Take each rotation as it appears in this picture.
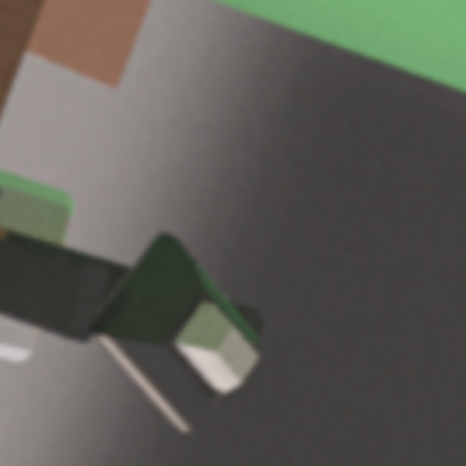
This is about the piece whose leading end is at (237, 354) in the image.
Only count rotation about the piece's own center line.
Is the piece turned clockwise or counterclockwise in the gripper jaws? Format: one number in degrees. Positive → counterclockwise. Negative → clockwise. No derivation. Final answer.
-25.9
